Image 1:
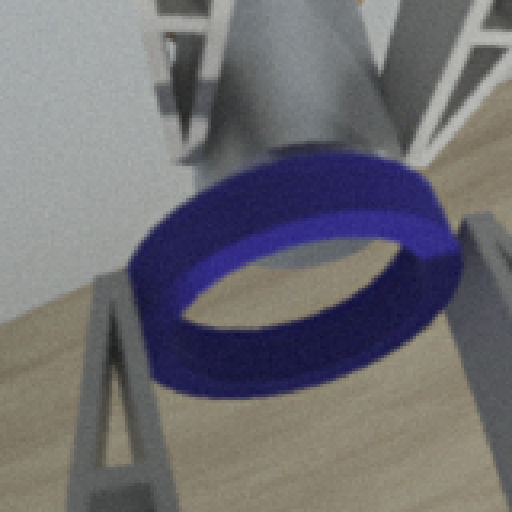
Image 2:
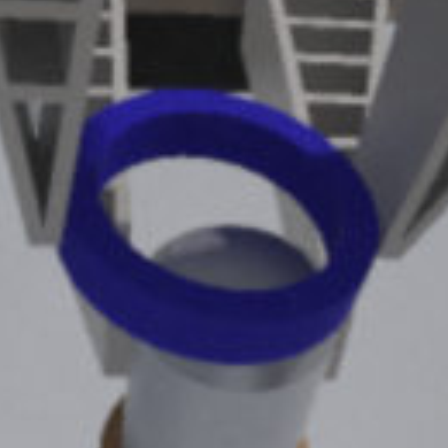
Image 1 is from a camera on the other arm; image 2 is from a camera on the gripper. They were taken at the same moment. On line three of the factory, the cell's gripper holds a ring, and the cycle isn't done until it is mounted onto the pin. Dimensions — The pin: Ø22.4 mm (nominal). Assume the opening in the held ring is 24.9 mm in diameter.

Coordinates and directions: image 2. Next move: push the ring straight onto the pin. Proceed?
No. Tilt the ring's rear end 6 deg to the left and 5 deg nearer to the camera, pivoting on its leading end. Move the ring 4.1 mm to the right and 1.3 mm nearer to the camera. Then guide it straight on.
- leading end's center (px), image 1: (284, 260)
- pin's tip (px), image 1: (307, 222)
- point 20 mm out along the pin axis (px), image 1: (338, 402)
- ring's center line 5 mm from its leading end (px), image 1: (298, 303)
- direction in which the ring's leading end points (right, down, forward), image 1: [-0.14, -0.79, 0.59]
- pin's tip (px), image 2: (240, 292)
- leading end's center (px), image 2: (209, 240)
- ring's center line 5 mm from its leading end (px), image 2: (219, 205)
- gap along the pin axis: 5.8 mm
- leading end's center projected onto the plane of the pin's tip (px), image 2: (203, 275)
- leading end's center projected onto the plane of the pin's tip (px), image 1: (276, 211)

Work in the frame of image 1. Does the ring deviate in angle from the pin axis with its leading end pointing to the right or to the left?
left

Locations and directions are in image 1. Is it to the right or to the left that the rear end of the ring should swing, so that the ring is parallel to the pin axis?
left

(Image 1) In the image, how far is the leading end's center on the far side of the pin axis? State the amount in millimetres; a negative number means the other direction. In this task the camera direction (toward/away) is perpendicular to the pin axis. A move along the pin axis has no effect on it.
-3.2

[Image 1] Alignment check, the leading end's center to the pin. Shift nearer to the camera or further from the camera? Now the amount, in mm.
further, 3.2 mm

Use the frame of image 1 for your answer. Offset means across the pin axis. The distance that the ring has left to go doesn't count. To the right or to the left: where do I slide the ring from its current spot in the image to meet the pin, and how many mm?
To the right, 2.9 mm

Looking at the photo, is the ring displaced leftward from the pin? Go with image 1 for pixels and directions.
Yes
